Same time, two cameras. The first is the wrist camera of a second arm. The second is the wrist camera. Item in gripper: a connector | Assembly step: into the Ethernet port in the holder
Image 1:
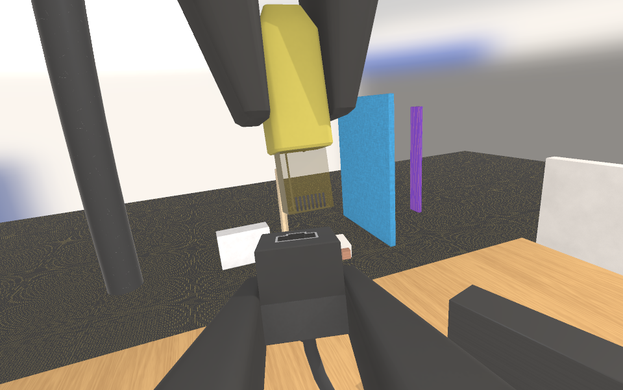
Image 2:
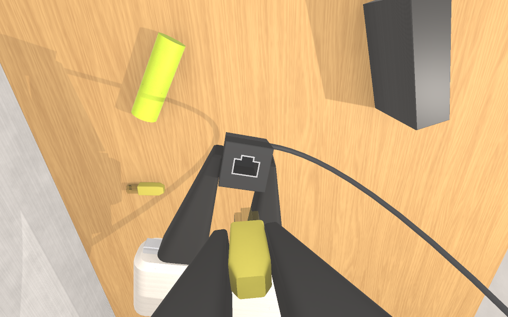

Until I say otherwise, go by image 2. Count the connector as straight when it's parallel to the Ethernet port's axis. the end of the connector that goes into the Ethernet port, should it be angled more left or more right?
left

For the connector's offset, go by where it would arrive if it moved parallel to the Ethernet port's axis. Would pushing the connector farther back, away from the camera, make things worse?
Yes

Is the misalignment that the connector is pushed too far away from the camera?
Yes

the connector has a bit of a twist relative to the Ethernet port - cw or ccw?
ccw

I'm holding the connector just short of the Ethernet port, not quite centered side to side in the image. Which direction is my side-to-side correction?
Rightward.

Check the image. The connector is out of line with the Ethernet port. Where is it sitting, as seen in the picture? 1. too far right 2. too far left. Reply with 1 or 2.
2

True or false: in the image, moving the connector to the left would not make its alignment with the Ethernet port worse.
False
